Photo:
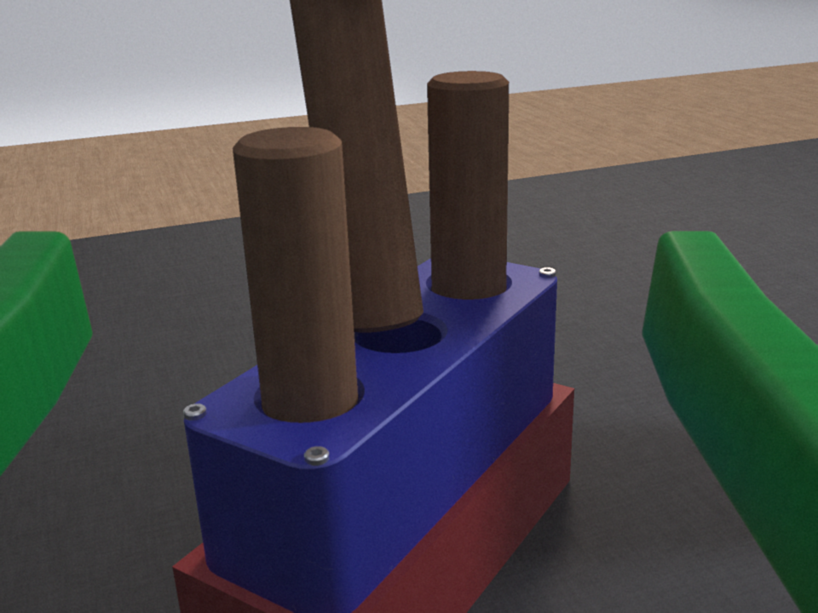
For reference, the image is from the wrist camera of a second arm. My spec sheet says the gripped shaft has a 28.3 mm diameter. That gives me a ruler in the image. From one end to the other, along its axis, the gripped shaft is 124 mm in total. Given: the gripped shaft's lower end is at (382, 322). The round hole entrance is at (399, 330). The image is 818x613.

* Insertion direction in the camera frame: [0.03, 0.91, 0.40]
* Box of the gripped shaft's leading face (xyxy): [346, 312, 418, 332]
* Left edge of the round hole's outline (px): (356, 332)
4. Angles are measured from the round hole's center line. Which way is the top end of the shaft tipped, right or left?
It's tipped left.
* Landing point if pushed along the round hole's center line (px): (382, 332)
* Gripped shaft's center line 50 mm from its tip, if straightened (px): (375, 176)
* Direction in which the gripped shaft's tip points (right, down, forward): [0.13, 0.97, 0.21]
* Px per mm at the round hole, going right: 3.0
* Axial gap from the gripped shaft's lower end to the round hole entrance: 4 mm
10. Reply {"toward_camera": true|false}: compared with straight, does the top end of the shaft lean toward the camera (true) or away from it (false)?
{"toward_camera": false}
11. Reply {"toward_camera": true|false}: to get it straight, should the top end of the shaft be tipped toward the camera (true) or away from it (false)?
{"toward_camera": true}
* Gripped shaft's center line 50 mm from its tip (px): (360, 172)
